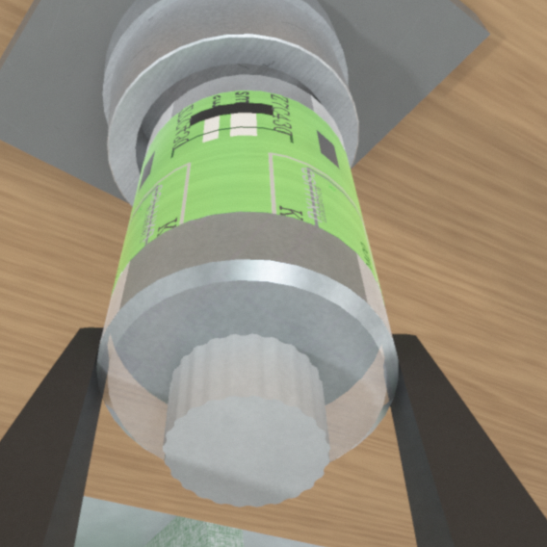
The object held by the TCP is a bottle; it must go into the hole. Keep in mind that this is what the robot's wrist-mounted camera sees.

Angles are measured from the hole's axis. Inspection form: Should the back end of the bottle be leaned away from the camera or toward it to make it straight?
The back end should be leaned 10° away from the camera.
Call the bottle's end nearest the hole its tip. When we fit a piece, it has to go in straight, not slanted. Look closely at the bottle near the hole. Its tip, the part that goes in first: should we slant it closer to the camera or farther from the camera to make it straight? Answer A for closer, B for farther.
A
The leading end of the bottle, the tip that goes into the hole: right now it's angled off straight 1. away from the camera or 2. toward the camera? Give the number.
1
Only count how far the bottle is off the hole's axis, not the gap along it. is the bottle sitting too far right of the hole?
yes
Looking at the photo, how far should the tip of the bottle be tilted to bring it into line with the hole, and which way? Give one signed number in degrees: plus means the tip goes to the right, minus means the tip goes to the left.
-4°
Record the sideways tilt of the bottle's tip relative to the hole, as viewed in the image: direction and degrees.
Right, 4°
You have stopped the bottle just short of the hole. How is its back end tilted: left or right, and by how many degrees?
Left, 4°
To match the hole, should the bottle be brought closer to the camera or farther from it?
Farther
